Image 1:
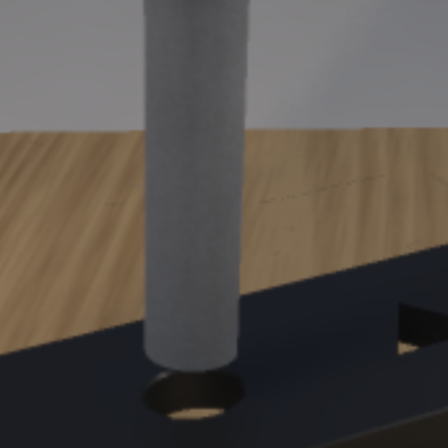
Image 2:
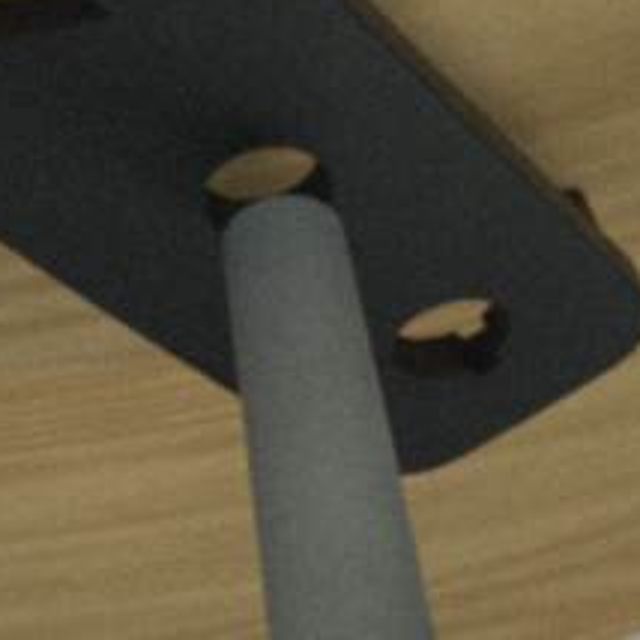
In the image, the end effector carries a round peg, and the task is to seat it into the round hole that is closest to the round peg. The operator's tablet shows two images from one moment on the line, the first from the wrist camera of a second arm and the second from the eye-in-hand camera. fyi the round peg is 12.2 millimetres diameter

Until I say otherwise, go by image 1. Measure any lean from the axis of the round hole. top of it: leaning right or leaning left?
right
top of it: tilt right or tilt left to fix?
left
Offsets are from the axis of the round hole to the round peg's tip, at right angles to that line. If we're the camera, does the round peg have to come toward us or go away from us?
away from us
